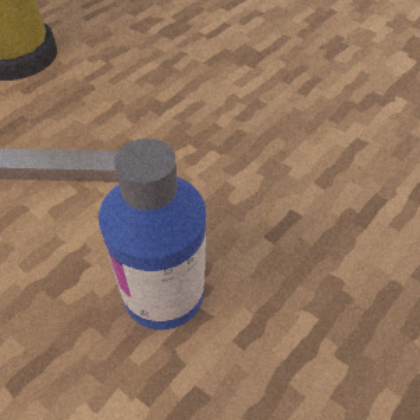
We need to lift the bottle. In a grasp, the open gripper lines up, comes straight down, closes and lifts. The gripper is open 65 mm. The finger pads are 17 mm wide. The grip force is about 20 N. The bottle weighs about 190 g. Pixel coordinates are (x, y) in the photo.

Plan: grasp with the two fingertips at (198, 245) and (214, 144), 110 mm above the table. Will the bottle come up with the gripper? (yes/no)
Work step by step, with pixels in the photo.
Way in: clear.
Between the pads: nothing. They close 6 mm to the side of it.
Answer: no
